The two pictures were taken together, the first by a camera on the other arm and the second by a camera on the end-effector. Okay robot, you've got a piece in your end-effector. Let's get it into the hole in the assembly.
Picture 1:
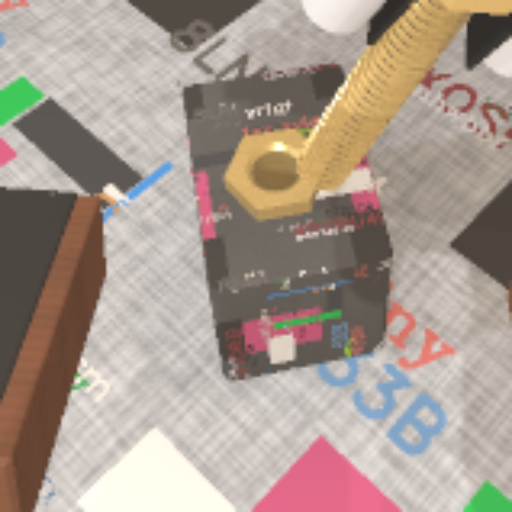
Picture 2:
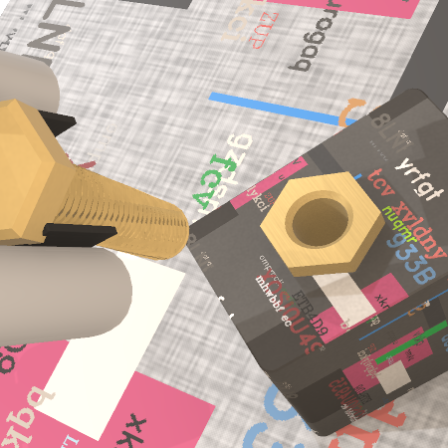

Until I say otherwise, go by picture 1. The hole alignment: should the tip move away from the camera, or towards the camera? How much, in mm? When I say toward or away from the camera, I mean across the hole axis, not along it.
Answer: 27.6 mm away

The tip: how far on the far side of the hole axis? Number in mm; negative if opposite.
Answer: -27.6

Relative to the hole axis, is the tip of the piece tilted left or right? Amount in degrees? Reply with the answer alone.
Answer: 20 degrees left

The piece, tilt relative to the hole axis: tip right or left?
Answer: Left

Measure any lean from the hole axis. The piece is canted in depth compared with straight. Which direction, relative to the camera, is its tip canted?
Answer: Away from the camera

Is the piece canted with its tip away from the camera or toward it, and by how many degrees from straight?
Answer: Tip away from the camera, 6°
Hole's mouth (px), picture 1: (275, 167)
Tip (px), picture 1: (320, 166)
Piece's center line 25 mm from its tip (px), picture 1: (365, 104)
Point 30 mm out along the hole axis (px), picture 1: (271, 92)
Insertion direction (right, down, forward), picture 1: [-0.03, 0.69, 0.72]
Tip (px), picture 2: (162, 231)
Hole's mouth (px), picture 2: (318, 219)
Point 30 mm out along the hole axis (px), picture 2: (283, 152)
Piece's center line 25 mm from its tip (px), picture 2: (116, 217)
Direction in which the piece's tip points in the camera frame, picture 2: [0.50, 0.09, 0.86]
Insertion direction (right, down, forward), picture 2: [0.51, 0.44, 0.74]
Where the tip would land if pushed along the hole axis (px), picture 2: (221, 305)
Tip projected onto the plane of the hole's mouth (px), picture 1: (321, 260)

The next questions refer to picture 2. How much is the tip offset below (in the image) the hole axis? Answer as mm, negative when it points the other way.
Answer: 15.7

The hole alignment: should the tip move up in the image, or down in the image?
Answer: Up
